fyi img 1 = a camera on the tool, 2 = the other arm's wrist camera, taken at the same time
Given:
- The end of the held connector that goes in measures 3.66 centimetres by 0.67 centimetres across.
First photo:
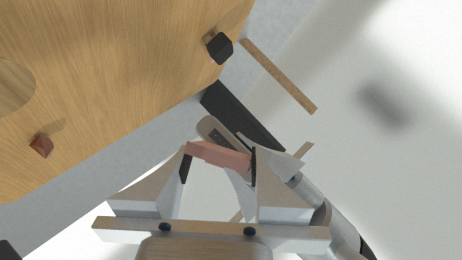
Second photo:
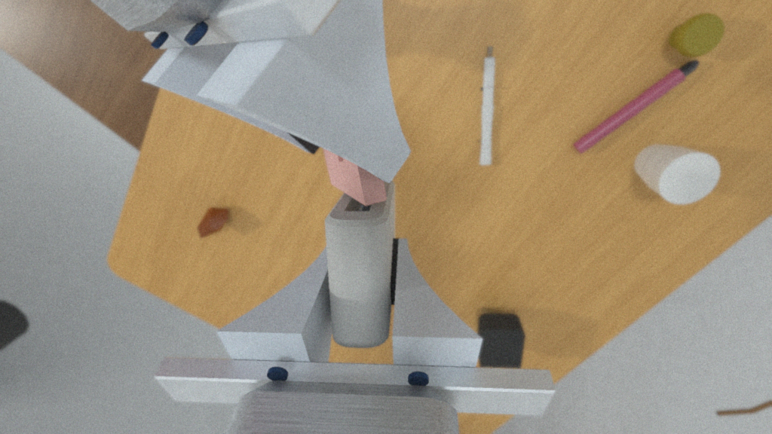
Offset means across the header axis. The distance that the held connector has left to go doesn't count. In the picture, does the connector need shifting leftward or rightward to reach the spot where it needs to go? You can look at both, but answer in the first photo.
It needs shifting rightward.

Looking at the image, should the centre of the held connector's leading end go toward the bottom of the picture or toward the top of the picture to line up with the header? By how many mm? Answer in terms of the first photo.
2.1 mm up

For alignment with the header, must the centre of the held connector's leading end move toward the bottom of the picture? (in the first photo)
no

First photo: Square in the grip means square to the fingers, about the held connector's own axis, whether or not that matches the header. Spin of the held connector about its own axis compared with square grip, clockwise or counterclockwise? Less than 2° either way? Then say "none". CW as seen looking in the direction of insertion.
clockwise

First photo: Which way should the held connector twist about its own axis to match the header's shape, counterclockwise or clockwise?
clockwise

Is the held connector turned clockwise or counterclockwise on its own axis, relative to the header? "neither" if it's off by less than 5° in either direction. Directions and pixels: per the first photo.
counterclockwise

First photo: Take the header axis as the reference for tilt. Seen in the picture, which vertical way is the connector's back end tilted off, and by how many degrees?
Down, 8°

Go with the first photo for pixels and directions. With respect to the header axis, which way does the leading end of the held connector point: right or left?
right

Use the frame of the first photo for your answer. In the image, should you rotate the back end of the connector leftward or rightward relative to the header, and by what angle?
Rightward, 5°
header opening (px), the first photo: [229, 150]
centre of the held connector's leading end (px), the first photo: [226, 153]
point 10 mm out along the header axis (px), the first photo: [227, 148]
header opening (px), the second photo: [364, 195]
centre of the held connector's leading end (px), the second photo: [355, 191]
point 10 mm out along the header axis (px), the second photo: [363, 165]
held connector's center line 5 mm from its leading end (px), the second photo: [352, 177]
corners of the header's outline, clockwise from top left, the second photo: [360, 183], [379, 183], [369, 211], [343, 211]
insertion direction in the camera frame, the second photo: [0.01, 0.95, 0.31]
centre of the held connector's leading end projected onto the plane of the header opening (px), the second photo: [355, 195]
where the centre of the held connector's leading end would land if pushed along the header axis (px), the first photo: [227, 153]

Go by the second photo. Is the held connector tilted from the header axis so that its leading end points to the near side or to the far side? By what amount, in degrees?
1° to the far side
